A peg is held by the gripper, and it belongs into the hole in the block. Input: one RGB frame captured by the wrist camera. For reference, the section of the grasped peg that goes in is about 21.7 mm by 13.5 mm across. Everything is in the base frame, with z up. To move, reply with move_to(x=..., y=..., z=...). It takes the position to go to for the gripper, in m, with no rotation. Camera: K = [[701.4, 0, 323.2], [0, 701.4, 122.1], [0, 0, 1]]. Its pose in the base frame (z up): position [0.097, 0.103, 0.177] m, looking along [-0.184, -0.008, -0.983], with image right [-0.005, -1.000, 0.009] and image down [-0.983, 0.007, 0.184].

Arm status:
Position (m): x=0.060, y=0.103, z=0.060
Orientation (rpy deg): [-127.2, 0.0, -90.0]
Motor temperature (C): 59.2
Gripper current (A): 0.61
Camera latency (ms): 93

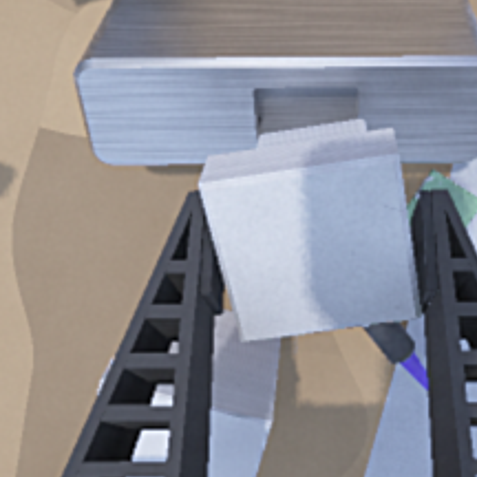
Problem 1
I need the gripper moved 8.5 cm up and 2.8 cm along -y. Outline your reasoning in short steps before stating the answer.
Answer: Now at x=0.060, y=0.103, z=0.060
Move by x=0.000, y=-0.028, z=0.085
x: 0.060 + 0.000 = 0.060
y: 0.103 - 0.028 = 0.075
z: 0.060 + 0.085 = 0.145
So: move_to(x=0.060, y=0.075, z=0.145)

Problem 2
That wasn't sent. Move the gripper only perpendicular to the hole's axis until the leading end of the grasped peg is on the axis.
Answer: move_to(x=0.063, y=0.105, z=0.061)
